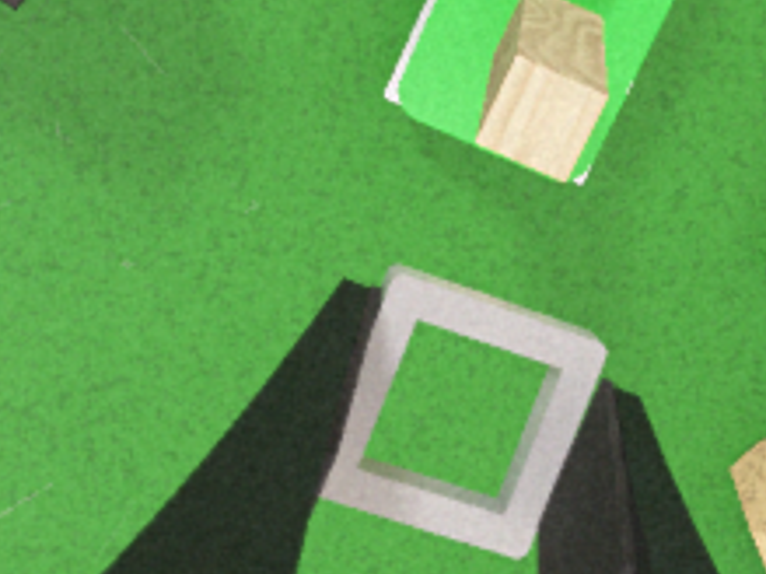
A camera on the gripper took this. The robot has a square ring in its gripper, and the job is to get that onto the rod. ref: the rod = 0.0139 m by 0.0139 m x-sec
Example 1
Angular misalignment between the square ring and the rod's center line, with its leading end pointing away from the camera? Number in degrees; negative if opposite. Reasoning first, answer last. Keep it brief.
Leading end at [454, 403]
10 mm back along its center line: [471, 441]
If it were straight, that would be at [445, 459]
The difference has a component of 18.1 px towards the camera
At about 10.34 px/mm, that's 18.1 / 10.34 = 1.8 mm
Its rear end leans asin(1.8 / 10) = 10° that way, so its leading end points away from the camera
Answer: +10
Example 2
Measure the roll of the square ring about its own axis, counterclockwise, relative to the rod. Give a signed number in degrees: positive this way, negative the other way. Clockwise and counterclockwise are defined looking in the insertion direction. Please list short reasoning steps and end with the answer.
Across its leading end, its midline runs from [347, 368] to [557, 438]
Matched to the rod, that would run from [349, 364] to [556, 440]
So it's rolled about 2° counterclockwise
Answer: +2
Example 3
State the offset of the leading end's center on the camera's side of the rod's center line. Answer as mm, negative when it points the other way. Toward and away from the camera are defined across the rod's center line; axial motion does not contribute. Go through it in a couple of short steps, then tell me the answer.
Leading end at [454, 403], rod at [541, 119]
Gap along the axis ≈ 70.6 mm
Pushed straight on, it lands at [493, 157]
Its miss has a component of 42.8 px away from the camera
Scale that way ≈ 6.86 px/mm
Offset = 42.8 / 6.86 = 6.2 mm
Answer: -6.2
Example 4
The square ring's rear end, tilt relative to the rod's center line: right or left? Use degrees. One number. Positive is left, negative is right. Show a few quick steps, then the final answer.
Leading end at [454, 403]
10 mm back along its center line: [471, 441]
If it were straight, that would be at [445, 459]
The difference has a component of 23.6 px right
At about 11.47 px/mm, that's 23.6 / 11.47 = 2.1 mm
Its rear end leans asin(2.1 / 10) = 12° that way, so its leading end points left
Answer: -12
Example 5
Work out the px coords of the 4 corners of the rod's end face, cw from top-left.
[516, 55], [608, 96], [565, 182], [475, 142]
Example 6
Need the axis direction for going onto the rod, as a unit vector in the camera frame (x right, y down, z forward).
[0.03, -0.24, 0.97]
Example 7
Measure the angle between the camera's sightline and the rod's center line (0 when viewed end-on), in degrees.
18
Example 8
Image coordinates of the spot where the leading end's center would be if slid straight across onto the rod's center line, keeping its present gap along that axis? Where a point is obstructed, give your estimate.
[525, 350]
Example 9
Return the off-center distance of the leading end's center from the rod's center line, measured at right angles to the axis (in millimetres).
8.6
